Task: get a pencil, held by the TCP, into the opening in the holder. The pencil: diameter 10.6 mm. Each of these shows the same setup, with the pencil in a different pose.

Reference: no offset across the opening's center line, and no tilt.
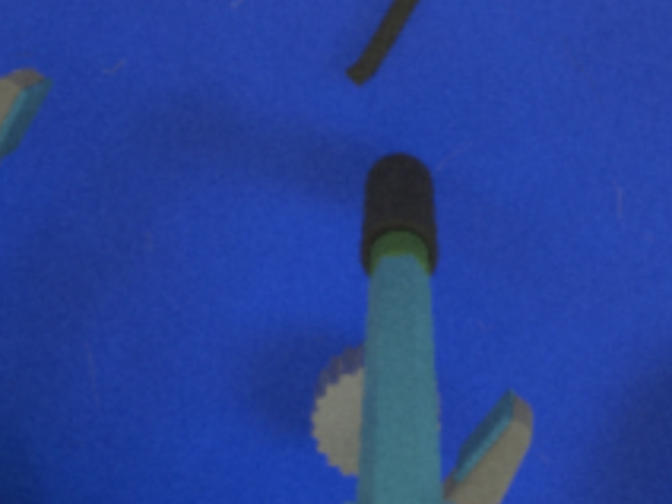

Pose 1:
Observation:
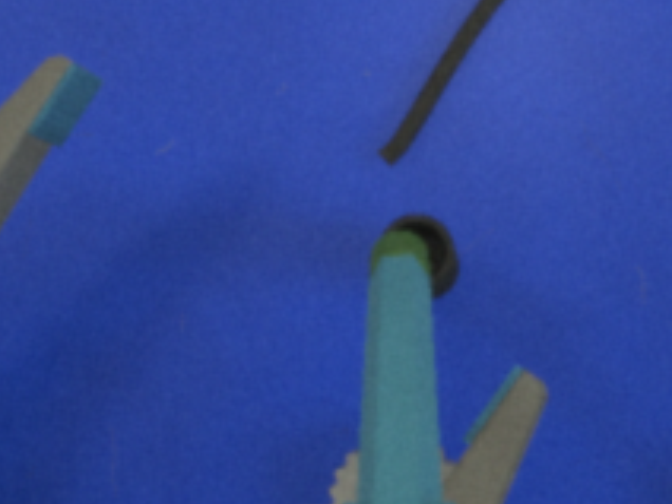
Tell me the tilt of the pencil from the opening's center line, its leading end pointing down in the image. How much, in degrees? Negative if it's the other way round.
-24
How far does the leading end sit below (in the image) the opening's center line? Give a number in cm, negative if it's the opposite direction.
0.13
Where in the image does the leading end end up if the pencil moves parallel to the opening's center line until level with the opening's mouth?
(401, 258)

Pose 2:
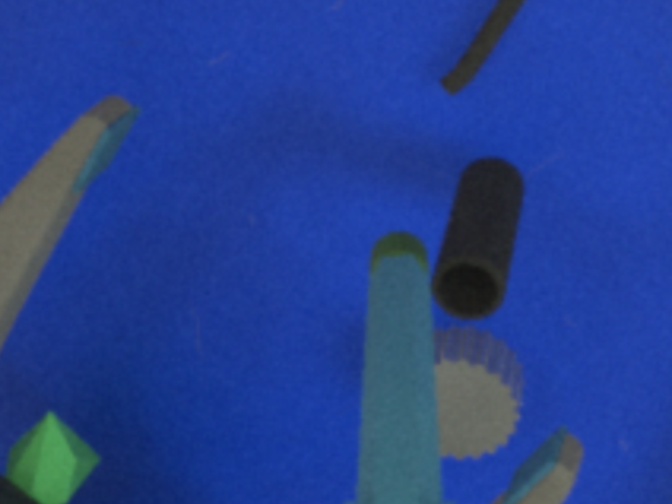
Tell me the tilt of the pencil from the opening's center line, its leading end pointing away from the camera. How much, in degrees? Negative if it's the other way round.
11
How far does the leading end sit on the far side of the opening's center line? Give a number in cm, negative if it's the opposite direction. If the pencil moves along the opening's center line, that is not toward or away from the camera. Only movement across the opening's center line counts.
-0.71
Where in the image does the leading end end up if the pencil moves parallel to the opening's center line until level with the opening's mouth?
(405, 238)

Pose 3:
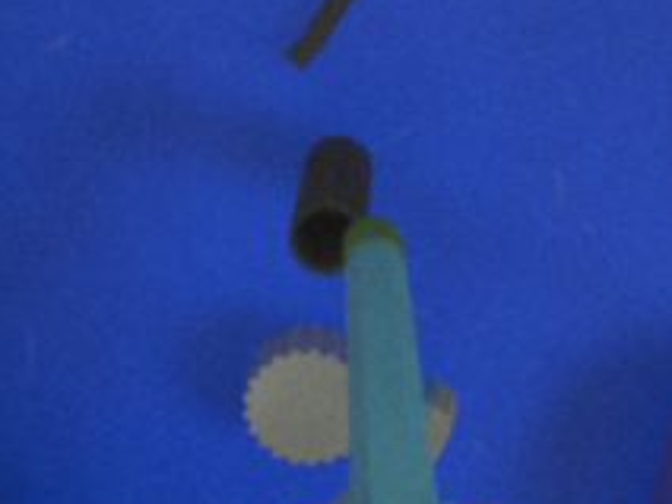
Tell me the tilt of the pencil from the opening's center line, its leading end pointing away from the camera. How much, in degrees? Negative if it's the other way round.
-1
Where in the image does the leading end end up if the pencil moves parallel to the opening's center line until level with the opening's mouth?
(373, 240)

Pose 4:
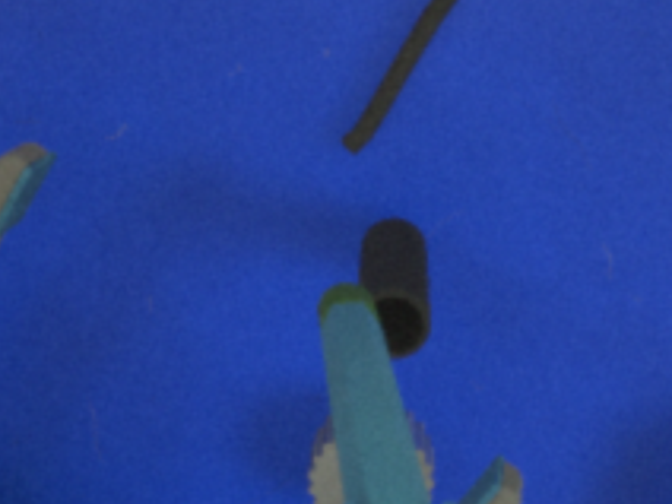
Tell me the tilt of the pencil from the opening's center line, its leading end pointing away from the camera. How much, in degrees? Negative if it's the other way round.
5
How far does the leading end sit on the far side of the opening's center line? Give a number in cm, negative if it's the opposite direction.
-0.40
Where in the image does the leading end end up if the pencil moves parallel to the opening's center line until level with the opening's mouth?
(346, 303)

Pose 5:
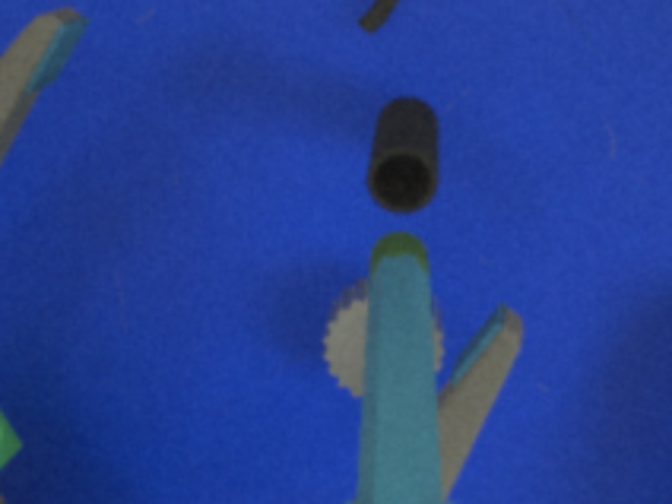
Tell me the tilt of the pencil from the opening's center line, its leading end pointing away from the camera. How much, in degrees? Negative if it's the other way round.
0
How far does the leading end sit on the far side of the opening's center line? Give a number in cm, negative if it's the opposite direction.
0.62
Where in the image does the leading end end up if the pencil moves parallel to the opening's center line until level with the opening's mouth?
(403, 210)
